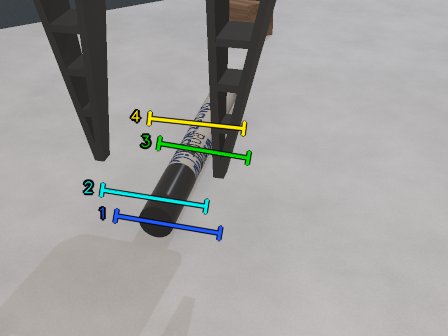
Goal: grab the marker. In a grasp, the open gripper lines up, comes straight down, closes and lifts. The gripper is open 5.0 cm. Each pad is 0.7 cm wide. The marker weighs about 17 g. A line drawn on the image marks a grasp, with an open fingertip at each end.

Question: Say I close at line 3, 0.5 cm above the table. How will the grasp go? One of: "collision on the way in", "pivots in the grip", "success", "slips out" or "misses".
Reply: success
